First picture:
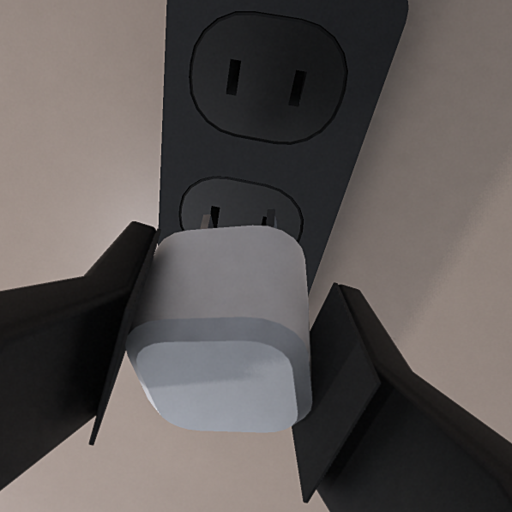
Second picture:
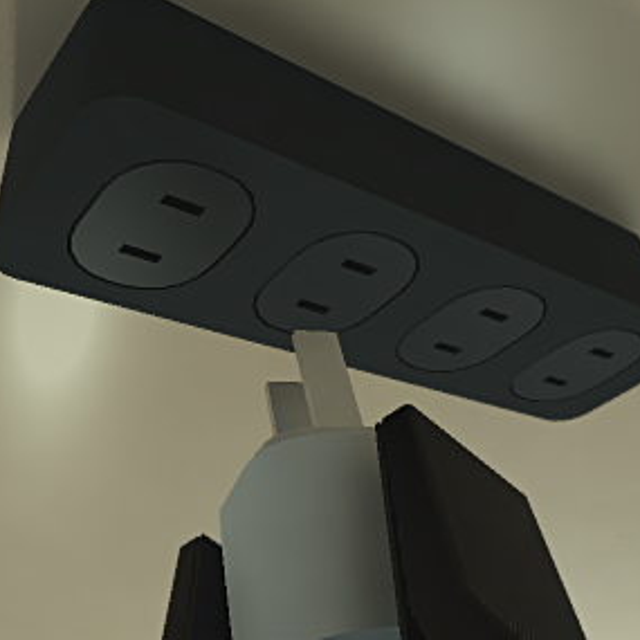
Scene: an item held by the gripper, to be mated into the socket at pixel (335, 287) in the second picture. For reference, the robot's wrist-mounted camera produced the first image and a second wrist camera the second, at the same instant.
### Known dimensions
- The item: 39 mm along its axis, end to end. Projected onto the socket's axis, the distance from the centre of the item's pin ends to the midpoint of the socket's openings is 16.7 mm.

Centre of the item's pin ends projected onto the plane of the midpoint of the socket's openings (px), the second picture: (281, 265)
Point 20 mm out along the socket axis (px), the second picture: (362, 399)
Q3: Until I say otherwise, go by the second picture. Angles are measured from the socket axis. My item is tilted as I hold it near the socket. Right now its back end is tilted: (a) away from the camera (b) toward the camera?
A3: b
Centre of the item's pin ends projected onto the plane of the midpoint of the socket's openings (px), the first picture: (252, 180)
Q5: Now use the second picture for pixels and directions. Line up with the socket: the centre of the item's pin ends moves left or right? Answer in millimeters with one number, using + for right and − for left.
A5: 8
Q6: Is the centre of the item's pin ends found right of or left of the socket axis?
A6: Left
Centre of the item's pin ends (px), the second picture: (298, 358)
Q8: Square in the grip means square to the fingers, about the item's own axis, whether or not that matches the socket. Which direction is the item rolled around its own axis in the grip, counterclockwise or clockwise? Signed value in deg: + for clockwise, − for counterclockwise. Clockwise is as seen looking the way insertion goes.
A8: -27
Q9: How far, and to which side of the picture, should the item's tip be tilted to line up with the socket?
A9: 3° to the right
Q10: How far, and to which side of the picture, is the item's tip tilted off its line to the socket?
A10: 3° to the left
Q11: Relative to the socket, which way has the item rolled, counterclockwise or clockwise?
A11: Counterclockwise
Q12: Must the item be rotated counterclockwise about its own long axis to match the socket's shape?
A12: No
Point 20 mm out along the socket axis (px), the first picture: (224, 277)
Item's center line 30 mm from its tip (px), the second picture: (354, 592)
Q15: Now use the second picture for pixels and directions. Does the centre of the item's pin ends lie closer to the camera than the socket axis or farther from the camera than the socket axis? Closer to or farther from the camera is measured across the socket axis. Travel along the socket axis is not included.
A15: Closer
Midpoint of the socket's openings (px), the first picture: (239, 223)
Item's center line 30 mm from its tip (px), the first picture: (225, 340)
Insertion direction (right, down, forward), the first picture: [0.22, -0.65, 0.73]
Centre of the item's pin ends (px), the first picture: (240, 223)
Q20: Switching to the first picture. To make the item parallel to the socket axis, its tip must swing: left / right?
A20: Right
